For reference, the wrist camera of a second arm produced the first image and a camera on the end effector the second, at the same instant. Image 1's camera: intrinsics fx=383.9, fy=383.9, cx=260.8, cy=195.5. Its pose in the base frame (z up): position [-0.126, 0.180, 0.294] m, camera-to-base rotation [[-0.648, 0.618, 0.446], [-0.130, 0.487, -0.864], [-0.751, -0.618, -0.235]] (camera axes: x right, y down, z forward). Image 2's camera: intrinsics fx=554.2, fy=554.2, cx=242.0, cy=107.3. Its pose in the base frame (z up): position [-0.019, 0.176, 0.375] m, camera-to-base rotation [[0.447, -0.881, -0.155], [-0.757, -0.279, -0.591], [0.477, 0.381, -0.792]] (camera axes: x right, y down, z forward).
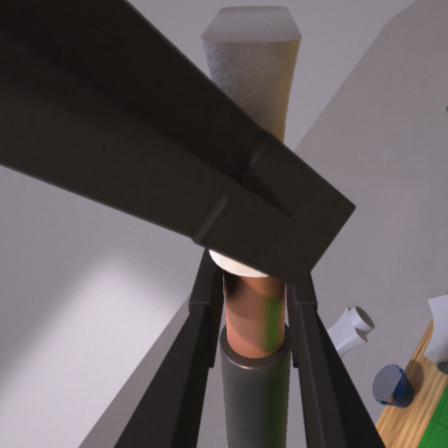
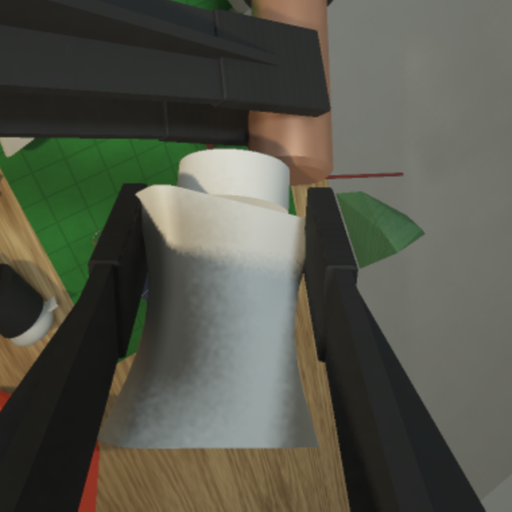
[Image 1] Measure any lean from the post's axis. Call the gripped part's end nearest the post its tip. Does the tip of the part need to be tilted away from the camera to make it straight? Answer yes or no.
no

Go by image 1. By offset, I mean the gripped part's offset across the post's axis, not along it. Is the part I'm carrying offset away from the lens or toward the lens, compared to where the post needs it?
It's offset toward the lens.

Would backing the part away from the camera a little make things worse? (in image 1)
No

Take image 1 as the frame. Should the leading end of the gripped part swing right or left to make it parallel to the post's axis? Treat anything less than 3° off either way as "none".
none
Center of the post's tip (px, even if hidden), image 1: (254, 215)
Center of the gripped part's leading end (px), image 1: (257, 243)
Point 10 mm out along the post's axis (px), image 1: (254, 191)
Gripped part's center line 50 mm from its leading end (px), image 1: (254, 91)
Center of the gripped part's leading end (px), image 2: (234, 168)
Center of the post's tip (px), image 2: (290, 175)
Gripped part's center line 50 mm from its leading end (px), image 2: (220, 361)
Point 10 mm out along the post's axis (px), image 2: (290, 208)
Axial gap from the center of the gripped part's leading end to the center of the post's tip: 1.2 mm
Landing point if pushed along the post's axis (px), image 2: (234, 164)
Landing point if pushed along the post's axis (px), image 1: (257, 246)

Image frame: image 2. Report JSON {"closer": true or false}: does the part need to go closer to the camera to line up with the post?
{"closer": false}
